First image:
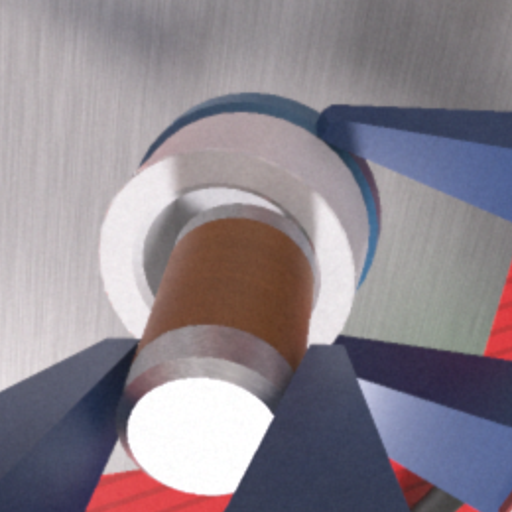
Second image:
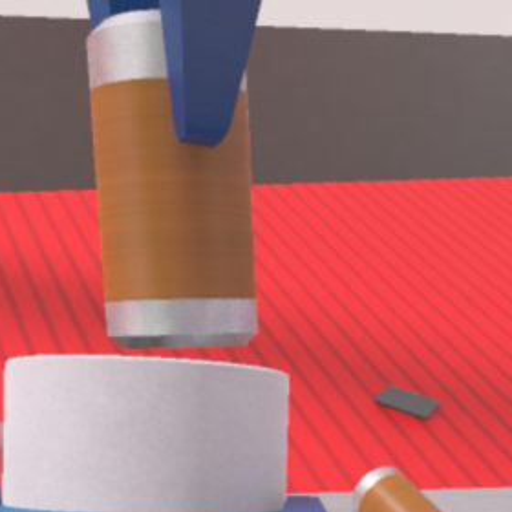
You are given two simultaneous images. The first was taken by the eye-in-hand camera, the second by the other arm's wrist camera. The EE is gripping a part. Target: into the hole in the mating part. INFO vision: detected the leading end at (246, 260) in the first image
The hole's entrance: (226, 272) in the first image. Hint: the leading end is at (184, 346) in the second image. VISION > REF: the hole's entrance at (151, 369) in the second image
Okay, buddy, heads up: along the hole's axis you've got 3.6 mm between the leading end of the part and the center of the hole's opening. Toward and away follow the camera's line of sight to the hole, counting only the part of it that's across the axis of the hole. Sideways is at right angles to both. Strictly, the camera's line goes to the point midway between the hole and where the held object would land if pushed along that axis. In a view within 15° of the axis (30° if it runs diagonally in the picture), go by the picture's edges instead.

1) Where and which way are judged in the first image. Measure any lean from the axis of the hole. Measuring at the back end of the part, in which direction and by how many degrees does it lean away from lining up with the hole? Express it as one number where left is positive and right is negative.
-8°
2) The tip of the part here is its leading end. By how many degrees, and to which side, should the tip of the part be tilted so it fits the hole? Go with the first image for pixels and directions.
8° to the right
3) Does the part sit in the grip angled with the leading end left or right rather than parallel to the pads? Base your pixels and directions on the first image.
Left
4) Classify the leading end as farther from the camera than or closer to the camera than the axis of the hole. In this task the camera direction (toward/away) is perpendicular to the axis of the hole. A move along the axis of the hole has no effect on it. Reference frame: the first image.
Closer
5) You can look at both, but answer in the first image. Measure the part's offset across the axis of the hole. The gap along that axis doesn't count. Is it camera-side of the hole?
Yes.
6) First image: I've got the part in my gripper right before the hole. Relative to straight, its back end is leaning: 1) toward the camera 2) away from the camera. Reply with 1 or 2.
2
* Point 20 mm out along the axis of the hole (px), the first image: (197, 323)
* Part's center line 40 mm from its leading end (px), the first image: (212, 404)
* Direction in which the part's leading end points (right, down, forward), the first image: [-0.08, -0.55, 0.83]
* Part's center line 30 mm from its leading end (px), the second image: (173, 150)
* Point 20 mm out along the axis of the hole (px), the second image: (154, 245)
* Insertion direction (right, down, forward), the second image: [-0.03, 1.00, 0.04]
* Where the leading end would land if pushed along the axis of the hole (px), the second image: (183, 369)
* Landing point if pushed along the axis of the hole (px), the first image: (250, 252)
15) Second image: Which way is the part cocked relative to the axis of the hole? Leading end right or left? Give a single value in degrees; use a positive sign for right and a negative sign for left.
5
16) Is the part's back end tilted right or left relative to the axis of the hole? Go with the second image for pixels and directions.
Left
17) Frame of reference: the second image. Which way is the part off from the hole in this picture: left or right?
right
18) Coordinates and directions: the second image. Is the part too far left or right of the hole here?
right
